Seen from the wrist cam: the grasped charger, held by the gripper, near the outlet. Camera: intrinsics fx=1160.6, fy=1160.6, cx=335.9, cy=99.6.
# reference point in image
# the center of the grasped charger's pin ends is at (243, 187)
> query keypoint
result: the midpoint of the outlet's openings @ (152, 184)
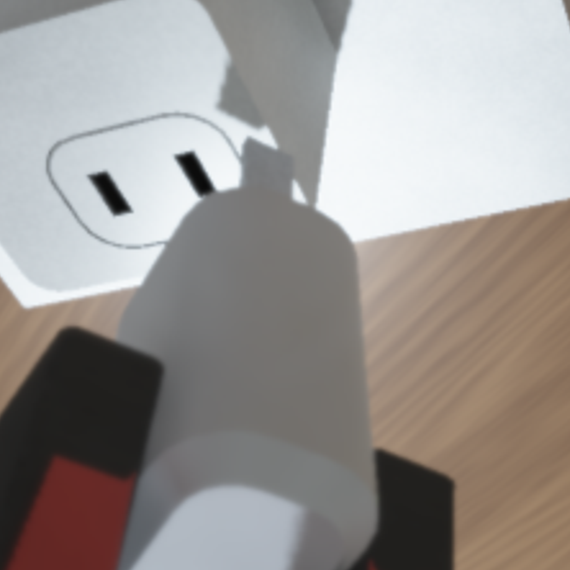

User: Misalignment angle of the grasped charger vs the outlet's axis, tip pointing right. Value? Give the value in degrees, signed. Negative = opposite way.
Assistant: -4.1

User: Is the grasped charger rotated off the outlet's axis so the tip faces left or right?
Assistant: Left

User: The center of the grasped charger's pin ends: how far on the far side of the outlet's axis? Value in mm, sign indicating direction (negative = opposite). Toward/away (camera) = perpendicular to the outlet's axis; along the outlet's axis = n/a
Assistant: -10.8

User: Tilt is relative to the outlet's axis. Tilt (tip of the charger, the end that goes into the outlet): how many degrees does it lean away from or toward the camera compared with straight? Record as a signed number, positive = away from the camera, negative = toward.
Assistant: 10.8°

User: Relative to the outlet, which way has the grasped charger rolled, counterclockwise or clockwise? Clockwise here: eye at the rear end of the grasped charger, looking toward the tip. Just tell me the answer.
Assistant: Counterclockwise

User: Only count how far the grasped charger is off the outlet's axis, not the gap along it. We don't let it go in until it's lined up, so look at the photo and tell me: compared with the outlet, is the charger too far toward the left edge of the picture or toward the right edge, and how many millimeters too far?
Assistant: Toward the right edge, 11.1 mm

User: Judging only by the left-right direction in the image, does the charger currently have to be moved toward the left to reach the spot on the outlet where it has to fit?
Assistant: Yes
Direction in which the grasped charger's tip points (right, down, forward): [-0.03, -0.49, 0.87]
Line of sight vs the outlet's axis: 45.1°
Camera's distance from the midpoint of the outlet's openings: 15.5 cm

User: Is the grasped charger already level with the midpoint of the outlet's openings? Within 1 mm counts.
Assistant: No
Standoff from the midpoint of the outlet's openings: 7.6 mm
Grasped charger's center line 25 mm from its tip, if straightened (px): (208, 350)
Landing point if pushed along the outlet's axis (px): (251, 146)
